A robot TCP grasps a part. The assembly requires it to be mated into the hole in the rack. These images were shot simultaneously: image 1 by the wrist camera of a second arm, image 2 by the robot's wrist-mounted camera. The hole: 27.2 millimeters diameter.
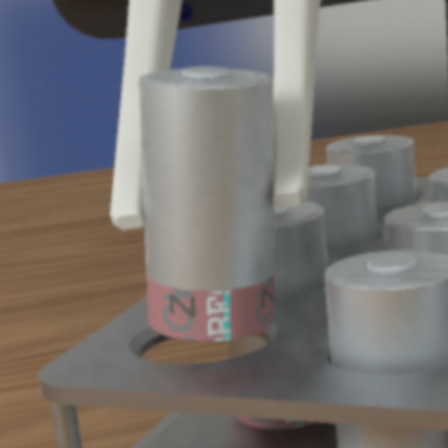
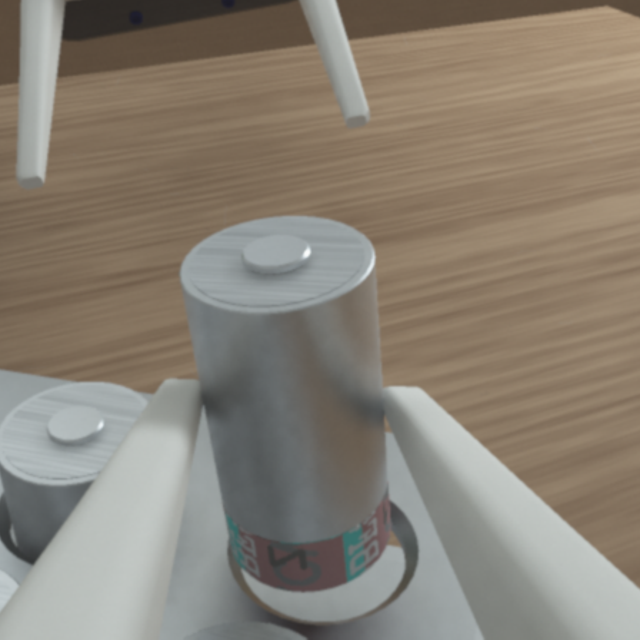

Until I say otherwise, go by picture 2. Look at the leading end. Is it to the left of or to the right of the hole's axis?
Left
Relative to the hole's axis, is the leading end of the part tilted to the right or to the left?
Right
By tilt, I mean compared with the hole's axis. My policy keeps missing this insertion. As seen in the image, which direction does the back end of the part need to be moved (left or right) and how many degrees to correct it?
Right, 5 degrees
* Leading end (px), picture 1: (211, 320)
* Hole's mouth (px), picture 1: (203, 336)
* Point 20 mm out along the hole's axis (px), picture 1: (193, 244)
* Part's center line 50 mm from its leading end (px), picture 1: (206, 76)
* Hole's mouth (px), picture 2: (322, 545)
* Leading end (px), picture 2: (310, 529)
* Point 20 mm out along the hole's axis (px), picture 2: (323, 451)
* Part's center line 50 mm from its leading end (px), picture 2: (276, 258)
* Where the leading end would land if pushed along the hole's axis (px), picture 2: (310, 544)
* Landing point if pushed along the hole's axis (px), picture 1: (213, 336)
